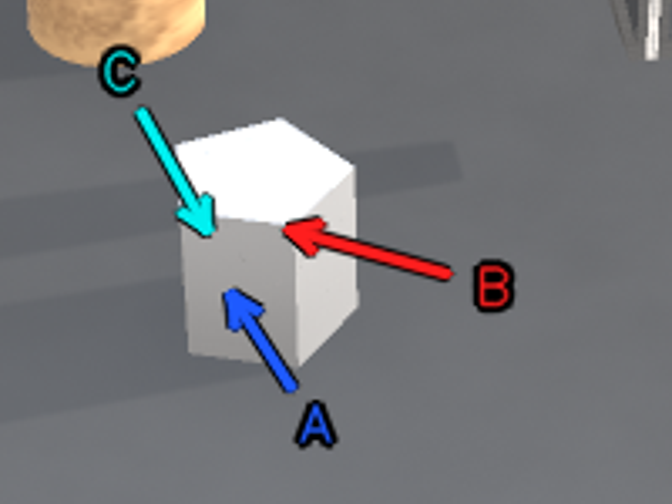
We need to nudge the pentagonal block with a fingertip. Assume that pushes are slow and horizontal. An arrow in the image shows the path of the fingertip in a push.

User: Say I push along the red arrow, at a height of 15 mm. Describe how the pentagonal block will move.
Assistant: It slides, and turns counterclockwise by about 50° (seen from above).
